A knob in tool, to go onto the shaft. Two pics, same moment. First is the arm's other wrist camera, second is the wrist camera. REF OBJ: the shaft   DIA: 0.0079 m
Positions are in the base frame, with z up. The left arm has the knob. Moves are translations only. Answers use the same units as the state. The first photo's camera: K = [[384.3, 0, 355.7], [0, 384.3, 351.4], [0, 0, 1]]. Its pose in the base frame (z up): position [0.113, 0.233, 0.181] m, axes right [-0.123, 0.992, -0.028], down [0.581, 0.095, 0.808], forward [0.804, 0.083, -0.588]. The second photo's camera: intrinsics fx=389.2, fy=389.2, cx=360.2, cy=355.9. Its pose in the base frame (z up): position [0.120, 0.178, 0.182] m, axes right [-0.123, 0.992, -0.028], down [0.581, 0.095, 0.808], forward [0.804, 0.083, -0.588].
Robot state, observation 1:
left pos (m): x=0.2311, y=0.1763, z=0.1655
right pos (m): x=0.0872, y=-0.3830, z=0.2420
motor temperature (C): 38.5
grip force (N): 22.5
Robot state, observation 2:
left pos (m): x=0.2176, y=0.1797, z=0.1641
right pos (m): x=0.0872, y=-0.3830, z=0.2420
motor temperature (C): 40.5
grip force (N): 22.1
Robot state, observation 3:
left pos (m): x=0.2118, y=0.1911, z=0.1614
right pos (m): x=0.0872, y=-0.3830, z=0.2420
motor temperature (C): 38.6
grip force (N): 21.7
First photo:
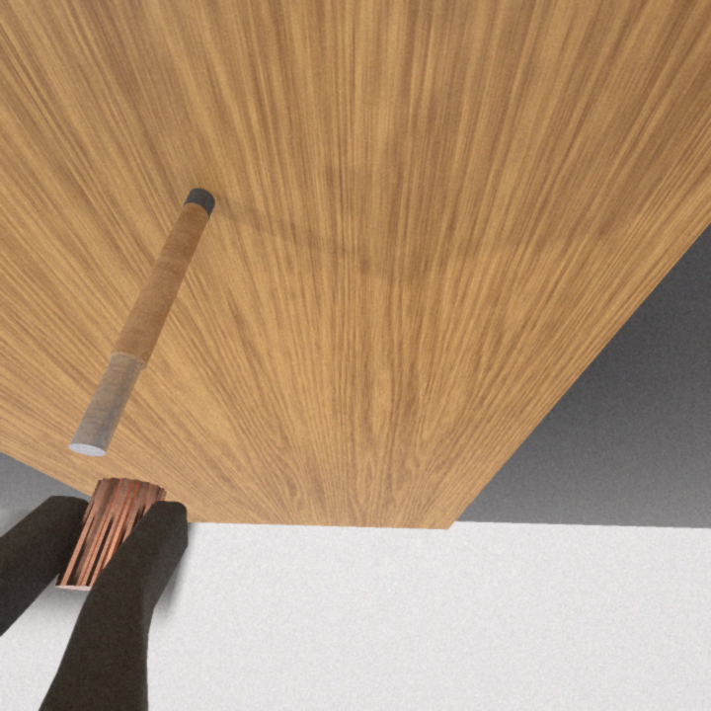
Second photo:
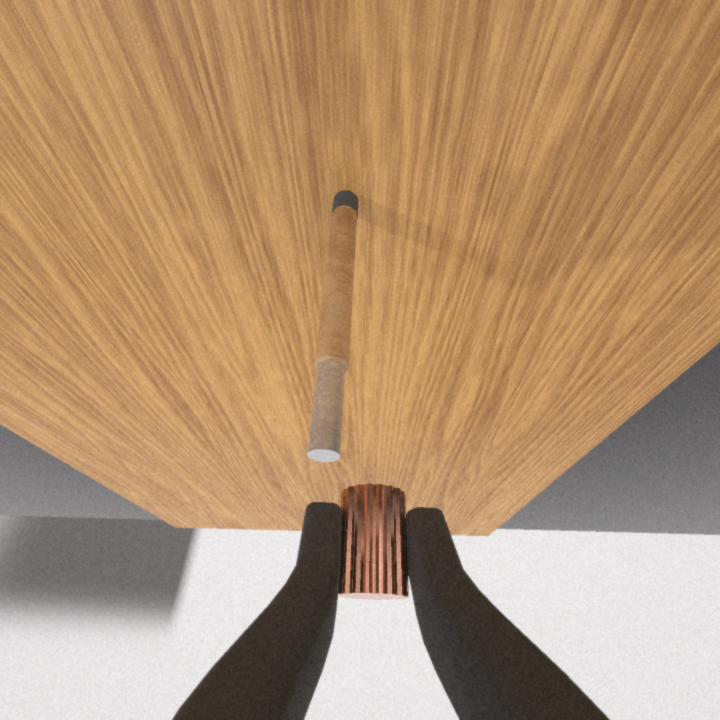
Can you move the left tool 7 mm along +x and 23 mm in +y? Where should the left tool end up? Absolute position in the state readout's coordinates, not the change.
x=0.2188, y=0.2141, z=0.1614
